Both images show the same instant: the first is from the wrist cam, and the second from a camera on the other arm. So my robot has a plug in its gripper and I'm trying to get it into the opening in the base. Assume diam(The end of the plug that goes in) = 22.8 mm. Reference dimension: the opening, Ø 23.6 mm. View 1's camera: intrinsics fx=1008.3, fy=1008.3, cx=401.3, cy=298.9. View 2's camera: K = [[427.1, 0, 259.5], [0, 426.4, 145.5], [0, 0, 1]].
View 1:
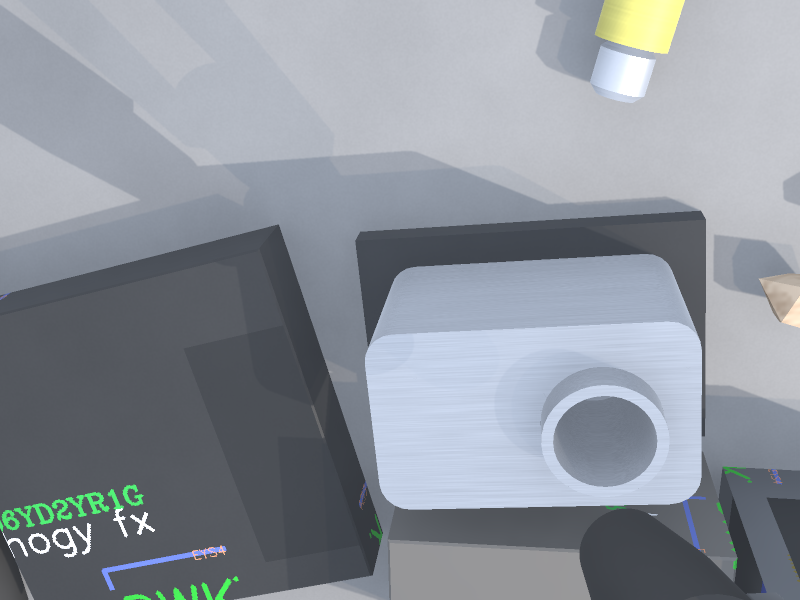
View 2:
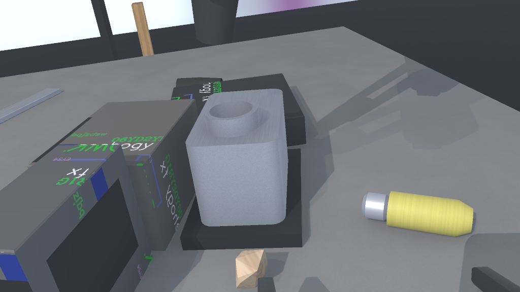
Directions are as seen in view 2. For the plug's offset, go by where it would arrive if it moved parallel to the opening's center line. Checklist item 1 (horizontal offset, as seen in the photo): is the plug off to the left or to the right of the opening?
Left
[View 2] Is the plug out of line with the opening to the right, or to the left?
left
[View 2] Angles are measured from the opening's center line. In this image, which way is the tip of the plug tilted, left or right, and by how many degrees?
Left, 9 degrees
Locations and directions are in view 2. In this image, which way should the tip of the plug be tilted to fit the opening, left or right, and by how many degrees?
Right, 9 degrees
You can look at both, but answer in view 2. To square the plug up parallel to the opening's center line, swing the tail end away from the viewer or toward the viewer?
away
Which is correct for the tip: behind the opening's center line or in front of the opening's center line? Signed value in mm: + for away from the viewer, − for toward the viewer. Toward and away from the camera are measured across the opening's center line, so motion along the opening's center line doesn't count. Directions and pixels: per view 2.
-0.5
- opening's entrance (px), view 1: [604, 442]
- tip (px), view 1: [624, 552]
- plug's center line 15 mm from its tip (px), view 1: [647, 584]
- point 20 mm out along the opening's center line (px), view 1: [611, 487]
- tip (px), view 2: [214, 36]
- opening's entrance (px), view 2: [231, 109]
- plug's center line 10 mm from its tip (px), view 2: [214, 17]
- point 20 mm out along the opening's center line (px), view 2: [225, 73]
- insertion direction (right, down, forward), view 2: [0.10, 0.89, 0.45]
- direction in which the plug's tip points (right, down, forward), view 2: [-0.08, 0.77, 0.63]
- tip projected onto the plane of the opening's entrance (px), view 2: [225, 110]
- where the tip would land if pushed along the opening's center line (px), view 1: [609, 453]
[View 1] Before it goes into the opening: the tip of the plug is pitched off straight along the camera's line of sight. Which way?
Away from the lens
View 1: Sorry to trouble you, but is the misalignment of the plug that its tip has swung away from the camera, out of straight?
Yes
